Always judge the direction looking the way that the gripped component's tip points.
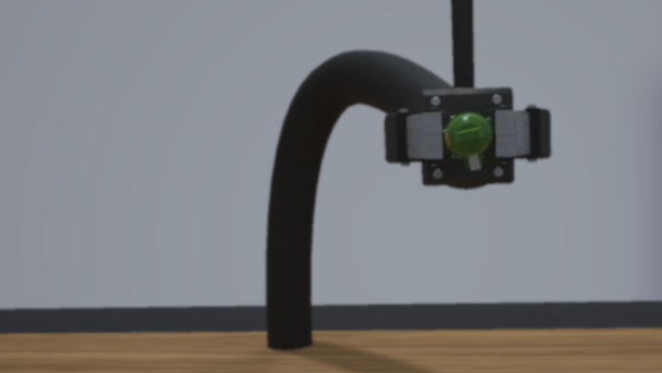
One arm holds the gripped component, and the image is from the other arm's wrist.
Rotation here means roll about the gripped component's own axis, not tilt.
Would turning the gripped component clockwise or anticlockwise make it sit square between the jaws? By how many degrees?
Anticlockwise, 11°
